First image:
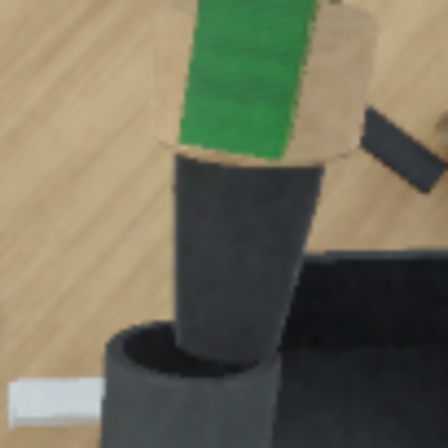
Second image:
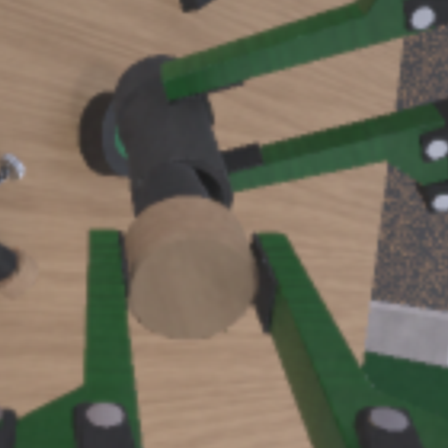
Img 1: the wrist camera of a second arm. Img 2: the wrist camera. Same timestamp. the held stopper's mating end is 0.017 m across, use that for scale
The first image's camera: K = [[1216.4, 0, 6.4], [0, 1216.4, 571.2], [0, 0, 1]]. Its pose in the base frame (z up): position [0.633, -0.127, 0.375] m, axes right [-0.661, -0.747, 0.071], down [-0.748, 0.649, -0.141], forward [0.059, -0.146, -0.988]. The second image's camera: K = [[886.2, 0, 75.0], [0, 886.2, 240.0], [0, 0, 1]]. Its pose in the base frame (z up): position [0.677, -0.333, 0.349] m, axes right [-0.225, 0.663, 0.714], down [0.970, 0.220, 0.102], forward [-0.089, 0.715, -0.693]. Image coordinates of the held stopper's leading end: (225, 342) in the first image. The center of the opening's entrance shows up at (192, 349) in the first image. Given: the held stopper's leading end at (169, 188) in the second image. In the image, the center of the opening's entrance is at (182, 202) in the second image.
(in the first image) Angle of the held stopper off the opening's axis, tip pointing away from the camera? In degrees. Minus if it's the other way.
0
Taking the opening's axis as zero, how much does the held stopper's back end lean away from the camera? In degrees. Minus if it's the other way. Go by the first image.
0
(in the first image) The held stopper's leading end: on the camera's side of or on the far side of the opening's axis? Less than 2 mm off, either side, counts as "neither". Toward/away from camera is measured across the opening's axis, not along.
Far side
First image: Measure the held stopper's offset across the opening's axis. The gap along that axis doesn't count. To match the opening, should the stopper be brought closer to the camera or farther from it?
Closer
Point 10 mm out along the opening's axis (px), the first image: (199, 270)
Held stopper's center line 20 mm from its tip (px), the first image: (247, 179)
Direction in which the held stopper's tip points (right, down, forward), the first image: [-0.02, 0.84, 0.54]
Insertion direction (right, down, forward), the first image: [-0.01, 0.85, 0.53]
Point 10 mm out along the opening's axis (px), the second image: (188, 227)
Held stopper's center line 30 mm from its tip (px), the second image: (186, 265)
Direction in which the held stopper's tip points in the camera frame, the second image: [-0.01, -0.52, 0.85]
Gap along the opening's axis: 0.3 mm
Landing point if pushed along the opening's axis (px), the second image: (169, 187)
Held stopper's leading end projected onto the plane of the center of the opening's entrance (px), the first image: (225, 344)
